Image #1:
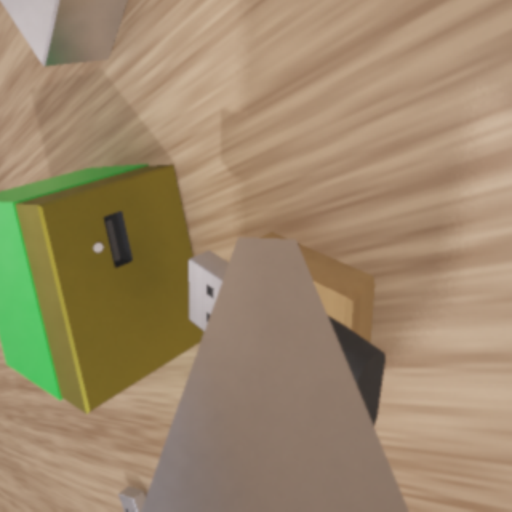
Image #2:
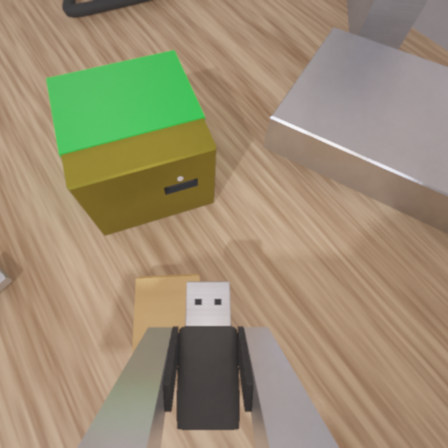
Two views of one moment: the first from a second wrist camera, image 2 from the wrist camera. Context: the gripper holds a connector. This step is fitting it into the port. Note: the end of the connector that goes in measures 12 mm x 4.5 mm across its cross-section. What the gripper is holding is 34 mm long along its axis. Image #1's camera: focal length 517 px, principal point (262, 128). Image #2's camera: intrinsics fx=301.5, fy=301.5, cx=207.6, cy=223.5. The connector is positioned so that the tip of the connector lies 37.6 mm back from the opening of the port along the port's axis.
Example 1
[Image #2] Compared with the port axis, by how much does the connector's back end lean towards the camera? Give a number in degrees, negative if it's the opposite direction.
+3
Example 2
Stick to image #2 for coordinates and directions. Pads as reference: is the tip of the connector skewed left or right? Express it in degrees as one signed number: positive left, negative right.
0
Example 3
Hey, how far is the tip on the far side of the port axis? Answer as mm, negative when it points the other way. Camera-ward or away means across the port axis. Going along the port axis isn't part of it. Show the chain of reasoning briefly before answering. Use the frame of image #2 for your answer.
Image #2: tip at (208, 283), port at (181, 186)
Image #1: tip at (198, 284), port at (118, 239)
Let g be the gap along the axis, d the offset away from image #2's camera, and s the offset to the right in image #2
s ≈ -2.4 mm
In image #2 it looks 28.1 mm out along the axis: 0.85 g + 0.53 d + 0.01 s = 28.1
In image #1 it looks 5.7 mm across the axis (down is positive): -0.53 d - 0.85 s = 5.7
Solving: g = 37.4 mm, d = -6.9 mm
=> -6.9
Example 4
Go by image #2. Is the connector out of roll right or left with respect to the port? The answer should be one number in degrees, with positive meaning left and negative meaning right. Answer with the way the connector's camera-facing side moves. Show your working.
Across its tip, its midline runs from (186, 283) to (229, 283)
Matched to the port, that would run from (186, 283) to (229, 283)
So it's rolled about 0°
=> 0
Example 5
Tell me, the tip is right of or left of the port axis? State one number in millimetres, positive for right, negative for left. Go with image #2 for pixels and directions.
-2.4
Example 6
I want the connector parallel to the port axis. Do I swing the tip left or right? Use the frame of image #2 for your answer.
left
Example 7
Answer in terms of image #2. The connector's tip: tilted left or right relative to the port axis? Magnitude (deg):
right, 19°
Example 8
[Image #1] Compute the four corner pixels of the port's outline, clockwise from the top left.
(103, 216), (121, 210), (133, 261), (114, 269)
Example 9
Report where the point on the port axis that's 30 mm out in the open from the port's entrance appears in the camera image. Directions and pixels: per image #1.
(197, 249)
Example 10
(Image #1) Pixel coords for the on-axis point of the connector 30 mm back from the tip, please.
(340, 383)
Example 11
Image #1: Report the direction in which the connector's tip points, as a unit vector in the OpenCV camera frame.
[-0.71, -0.24, 0.66]
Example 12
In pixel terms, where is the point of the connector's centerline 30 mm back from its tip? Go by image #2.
(208, 406)
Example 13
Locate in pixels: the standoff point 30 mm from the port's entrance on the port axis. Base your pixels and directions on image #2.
(209, 263)
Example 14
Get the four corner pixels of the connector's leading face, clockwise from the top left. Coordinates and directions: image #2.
(186, 281), (229, 281), (228, 285), (187, 285)
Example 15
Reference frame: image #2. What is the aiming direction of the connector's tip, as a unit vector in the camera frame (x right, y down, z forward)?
[0.00, -0.89, 0.45]
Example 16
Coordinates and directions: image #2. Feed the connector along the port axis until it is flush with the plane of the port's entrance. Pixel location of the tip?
(171, 178)
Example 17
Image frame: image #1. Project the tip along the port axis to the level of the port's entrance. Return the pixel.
(95, 262)
